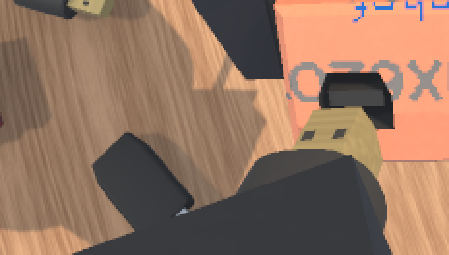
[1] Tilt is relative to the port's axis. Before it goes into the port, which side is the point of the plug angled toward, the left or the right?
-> It's angled toward the right.
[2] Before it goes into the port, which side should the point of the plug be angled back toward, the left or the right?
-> It should be angled back toward the left.
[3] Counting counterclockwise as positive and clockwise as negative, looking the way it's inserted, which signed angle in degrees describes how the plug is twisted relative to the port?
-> 7°
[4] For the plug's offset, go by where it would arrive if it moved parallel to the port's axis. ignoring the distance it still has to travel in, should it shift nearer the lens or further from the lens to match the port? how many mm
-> nearer the lens, 2.2 mm
